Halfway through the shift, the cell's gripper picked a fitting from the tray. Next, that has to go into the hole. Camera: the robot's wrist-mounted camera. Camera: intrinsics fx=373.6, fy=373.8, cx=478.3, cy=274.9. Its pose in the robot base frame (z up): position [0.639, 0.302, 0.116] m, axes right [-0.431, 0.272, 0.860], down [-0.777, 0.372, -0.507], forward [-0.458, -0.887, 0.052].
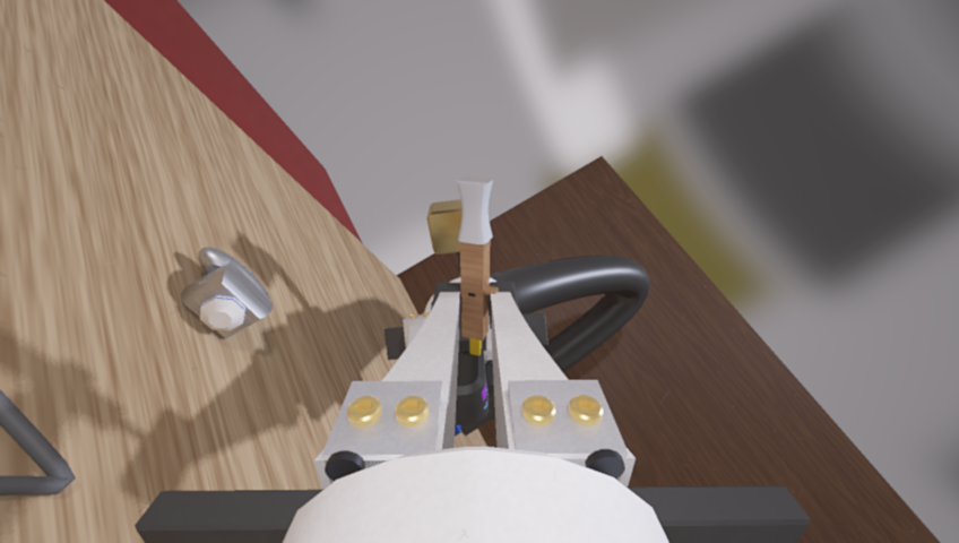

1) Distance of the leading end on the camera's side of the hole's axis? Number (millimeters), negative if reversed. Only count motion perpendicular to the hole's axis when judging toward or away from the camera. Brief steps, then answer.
Leading end at (475, 353), hole at (467, 351)
Gap along the axis ≈ 0.4 mm
Pushed straight in, it lands at (475, 354)
Its miss has a component of 3.9 px nearer to the camera
Scale that way ≈ 1.65 px/mm
Offset = 3.9 / 1.65 = 2.4 mm
Answer: 2.4
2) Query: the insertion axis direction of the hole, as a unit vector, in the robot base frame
[-0.94, -0.04, -0.33]
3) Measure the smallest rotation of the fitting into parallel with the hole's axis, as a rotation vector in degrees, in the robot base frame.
[0, 6, -2]
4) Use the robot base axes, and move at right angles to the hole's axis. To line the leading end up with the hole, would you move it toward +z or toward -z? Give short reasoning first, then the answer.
Move to the right ≈ -2.7 mm, along [-0.33, 0.17, 0.93]
Move further from the camera ≈ 2.4 mm, along [-0.02, -0.99, 0.17]
z: -2.7 × 0.93 + 2.4 × 0.17 = -2.1 mm
Answer: -z
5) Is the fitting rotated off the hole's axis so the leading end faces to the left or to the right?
Left
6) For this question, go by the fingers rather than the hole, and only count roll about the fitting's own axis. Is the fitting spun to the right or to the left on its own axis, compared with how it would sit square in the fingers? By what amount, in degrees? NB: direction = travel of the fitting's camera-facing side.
Unclear from this view: somewhere between 34 degrees left and 8 degrees right. A closer look or another angle would help.
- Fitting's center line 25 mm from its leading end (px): (475, 295)
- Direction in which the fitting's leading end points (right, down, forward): [0.00, 0.90, 0.45]
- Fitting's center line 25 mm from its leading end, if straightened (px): (467, 296)
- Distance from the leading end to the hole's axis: 3.6 mm
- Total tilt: 7 degrees
